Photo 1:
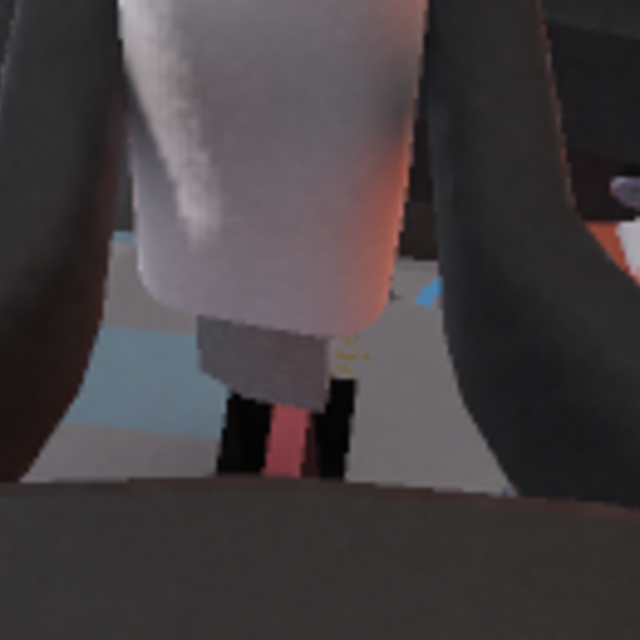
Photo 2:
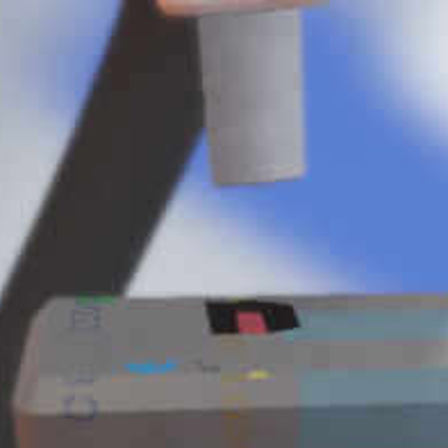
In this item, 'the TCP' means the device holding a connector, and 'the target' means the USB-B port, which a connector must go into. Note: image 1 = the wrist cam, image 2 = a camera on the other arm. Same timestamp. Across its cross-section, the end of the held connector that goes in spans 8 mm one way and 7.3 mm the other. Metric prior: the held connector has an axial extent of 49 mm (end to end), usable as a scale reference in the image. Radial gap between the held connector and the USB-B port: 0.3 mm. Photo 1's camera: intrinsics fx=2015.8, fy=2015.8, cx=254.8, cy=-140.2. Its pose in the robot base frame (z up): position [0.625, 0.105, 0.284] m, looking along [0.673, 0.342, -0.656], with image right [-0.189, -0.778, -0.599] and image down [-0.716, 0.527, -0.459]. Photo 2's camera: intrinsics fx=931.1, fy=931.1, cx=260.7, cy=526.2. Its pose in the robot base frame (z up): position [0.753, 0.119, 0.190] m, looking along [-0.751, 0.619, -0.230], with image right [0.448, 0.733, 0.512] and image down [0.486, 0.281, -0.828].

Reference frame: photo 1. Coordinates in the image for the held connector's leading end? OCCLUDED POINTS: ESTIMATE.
[272, 338]

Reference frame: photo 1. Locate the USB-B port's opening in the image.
[285, 436]

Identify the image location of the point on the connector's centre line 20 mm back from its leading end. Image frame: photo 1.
[277, 139]

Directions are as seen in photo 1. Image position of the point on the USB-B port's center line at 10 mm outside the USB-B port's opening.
[275, 356]

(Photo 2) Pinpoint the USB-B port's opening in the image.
[252, 316]

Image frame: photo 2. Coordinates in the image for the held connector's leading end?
[255, 173]

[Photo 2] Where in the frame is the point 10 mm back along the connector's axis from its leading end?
[248, 35]

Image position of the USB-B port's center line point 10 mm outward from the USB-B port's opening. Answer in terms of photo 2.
[254, 199]

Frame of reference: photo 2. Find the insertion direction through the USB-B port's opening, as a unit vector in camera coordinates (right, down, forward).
[-0.02, 0.85, 0.53]

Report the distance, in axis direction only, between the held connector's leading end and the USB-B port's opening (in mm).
12

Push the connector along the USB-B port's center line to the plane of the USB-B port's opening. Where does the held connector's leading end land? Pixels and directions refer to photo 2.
[252, 316]

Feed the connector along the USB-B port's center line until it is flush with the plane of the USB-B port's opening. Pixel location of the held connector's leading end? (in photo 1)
[285, 436]

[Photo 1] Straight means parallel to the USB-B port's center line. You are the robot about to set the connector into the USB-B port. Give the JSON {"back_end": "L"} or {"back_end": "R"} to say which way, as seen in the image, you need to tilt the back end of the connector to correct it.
{"back_end": "L"}

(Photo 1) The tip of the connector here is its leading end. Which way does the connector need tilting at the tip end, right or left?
Right

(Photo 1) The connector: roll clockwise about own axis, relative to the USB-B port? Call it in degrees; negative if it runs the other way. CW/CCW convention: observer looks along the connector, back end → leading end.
2

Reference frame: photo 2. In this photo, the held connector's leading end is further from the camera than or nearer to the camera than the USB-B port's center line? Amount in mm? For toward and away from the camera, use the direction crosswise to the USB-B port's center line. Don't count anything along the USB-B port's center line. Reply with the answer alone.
0 mm
